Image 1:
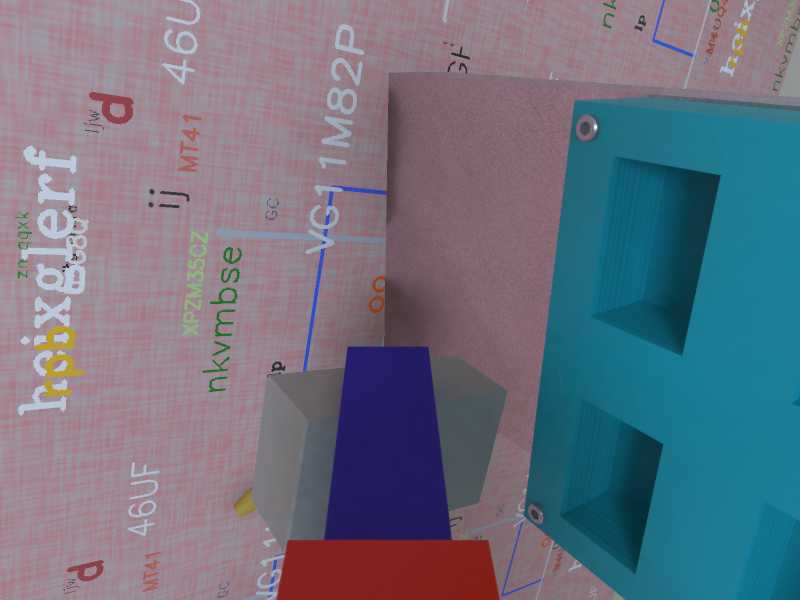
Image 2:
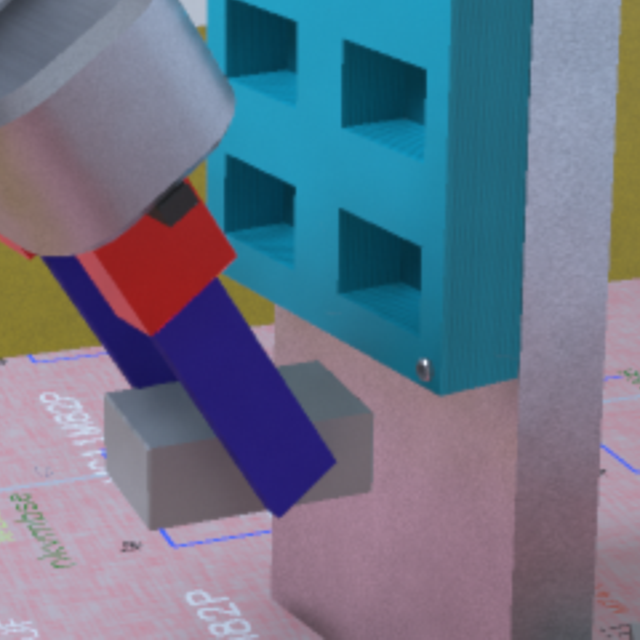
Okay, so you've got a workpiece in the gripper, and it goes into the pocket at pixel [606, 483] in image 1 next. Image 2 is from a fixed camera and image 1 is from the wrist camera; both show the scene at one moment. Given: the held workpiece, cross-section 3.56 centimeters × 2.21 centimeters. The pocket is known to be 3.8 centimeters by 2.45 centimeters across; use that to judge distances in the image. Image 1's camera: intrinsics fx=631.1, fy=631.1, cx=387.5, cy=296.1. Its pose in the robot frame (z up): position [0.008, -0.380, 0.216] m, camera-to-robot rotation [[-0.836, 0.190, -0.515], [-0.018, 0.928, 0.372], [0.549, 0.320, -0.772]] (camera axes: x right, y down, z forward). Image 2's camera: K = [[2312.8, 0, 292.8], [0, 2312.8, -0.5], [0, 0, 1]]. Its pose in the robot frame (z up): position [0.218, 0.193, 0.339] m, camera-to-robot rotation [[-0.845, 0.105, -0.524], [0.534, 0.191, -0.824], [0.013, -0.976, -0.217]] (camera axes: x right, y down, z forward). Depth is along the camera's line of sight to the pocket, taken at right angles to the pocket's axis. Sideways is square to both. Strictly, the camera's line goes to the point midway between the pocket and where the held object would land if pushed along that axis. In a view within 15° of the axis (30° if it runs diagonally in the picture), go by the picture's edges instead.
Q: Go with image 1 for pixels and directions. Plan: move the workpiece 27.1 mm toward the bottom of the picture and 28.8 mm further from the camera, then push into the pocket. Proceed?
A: No. That move goes the wrong way. Swing the workpiece's rear end 7 deg toward the bottom of the picture and 7 deg further from the camera, pivoting on its tip. Shift the workpiece 27.1 mm toward the bottom of the picture and 28.8 mm nearer to the camera. Then guide it straight in.
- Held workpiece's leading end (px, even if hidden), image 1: x=469, y=428
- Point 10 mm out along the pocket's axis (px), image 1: x=578, y=497
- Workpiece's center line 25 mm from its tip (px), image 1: x=398, y=441
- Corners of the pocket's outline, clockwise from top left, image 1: x=577, y=395, x=663, y=444, x=635, y=574, x=559, y=515
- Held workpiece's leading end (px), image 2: x=346, y=424
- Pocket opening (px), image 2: x=378, y=271
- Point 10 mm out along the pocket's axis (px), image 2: x=346, y=277
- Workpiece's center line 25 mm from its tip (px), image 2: x=257, y=439
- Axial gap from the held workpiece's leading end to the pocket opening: 10.7 mm
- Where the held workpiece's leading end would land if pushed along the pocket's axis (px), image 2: x=380, y=416
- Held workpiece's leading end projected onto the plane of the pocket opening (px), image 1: x=497, y=417

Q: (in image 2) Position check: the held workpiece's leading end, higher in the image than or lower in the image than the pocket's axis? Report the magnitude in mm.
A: 36.8 mm lower
